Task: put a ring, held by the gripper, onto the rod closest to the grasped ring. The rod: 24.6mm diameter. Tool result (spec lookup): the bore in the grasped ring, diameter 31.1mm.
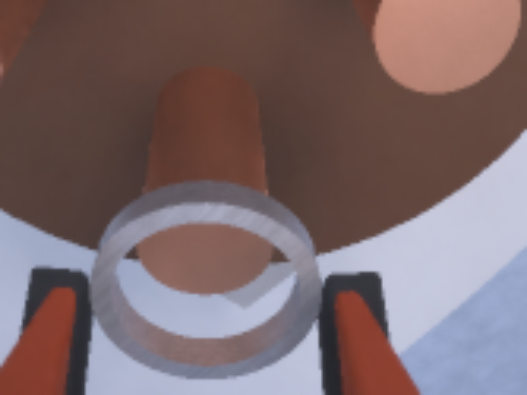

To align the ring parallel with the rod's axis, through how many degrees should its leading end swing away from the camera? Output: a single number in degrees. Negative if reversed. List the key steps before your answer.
Leading end at (206, 273)
10 mm back along its center line: (205, 307)
If it were straight, that would be at (205, 314)
The difference has a component of 6.5 px toward the camera
At about 3.94 px/mm, that's 6.5 / 3.94 = 1.6 mm
Its tail end leans asin(1.6 / 10) = 9° that way, so its leading end points away from the camera
Answer: -9

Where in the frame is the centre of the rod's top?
(204, 249)

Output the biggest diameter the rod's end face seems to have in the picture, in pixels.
136

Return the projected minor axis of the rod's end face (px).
96

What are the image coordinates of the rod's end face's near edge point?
(205, 198)

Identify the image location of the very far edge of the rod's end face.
(203, 294)

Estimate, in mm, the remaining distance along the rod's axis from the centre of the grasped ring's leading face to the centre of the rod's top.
5.9 mm

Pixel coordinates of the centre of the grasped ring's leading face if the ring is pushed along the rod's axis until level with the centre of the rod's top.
(206, 251)
